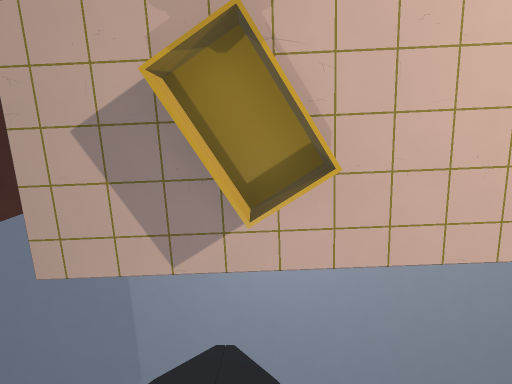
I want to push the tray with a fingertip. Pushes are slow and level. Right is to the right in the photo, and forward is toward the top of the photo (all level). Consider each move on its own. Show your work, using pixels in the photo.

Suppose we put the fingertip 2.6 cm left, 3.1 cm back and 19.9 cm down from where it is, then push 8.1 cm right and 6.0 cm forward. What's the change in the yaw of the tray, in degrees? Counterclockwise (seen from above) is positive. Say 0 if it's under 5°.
Center of mass: (244, 121)
Path: (219, 239) to (303, 179)
Looking along the push, its line passes 7.7 cm right of the center of mass.
Pushing on the right turns it counterclockwise.
Answer: 36

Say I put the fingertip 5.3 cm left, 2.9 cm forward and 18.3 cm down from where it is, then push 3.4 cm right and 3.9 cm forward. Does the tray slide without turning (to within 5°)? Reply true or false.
Center of mass: (244, 121)
Path: (186, 183) to (223, 139)
Looking along the push, its line passes 0.3 cm left of the center of mass.
That leaves almost no lever to turn it.
Answer: true

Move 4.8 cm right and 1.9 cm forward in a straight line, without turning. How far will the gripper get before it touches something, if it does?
Path of the gripper's tip: (225, 353) to (364, 304)
Height above the table: 21.3 cm to 21.3 cm
Nothing is in the way.
Answer: All the way
